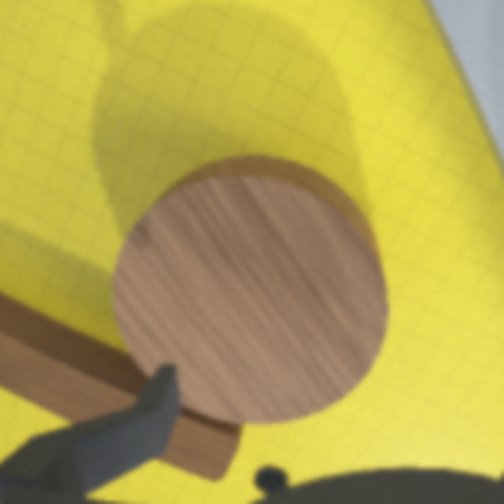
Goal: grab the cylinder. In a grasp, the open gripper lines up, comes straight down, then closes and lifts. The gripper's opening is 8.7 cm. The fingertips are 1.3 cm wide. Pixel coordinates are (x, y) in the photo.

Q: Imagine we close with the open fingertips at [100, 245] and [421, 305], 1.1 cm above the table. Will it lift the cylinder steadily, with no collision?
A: Yes.
